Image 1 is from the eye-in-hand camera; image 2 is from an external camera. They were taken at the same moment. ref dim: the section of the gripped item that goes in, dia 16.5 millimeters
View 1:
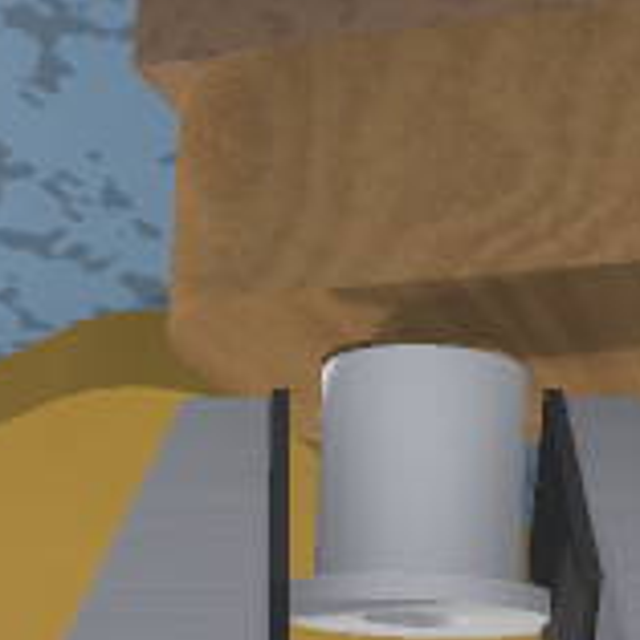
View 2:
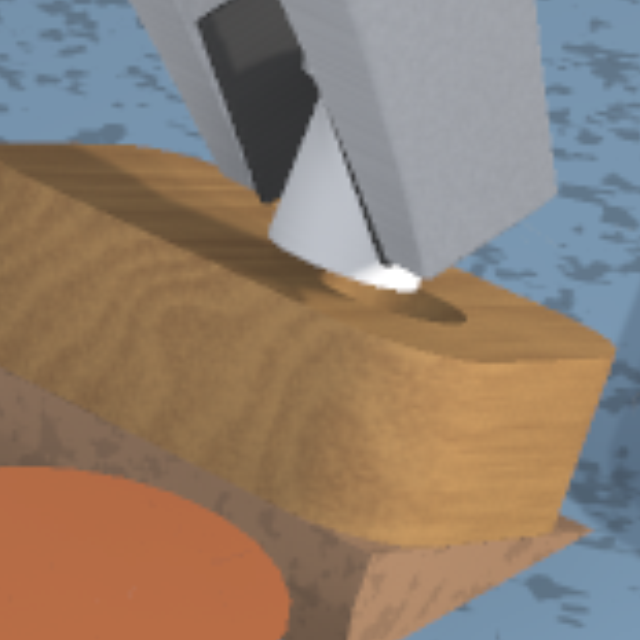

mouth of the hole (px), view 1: (419, 367)
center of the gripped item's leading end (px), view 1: (424, 373)
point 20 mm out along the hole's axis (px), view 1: (414, 596)
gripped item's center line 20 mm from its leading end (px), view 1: (416, 616)
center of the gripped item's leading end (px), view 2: (342, 260)
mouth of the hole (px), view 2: (389, 294)
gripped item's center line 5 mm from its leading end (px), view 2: (358, 217)
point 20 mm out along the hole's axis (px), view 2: (449, 120)
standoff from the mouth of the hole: 3 mm
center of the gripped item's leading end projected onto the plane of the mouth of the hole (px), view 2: (333, 286)
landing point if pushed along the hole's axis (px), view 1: (425, 338)
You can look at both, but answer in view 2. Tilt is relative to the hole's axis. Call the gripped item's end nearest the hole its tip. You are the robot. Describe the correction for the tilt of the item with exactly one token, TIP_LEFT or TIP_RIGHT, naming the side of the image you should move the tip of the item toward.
TIP_RIGHT
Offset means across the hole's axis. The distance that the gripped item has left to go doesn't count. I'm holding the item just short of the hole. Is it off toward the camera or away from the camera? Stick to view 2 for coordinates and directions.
It's off toward the camera.
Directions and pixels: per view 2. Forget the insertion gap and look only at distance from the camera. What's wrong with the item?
Too close to the camera.
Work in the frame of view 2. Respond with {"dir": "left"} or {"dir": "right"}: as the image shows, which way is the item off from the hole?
{"dir": "left"}
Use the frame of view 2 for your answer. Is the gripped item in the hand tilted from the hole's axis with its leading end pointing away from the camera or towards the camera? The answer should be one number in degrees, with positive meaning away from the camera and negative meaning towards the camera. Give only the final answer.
-1
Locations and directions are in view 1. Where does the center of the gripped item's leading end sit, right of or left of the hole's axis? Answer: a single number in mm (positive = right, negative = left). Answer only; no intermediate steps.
0
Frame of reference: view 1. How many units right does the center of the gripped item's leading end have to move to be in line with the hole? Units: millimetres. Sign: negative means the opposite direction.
0
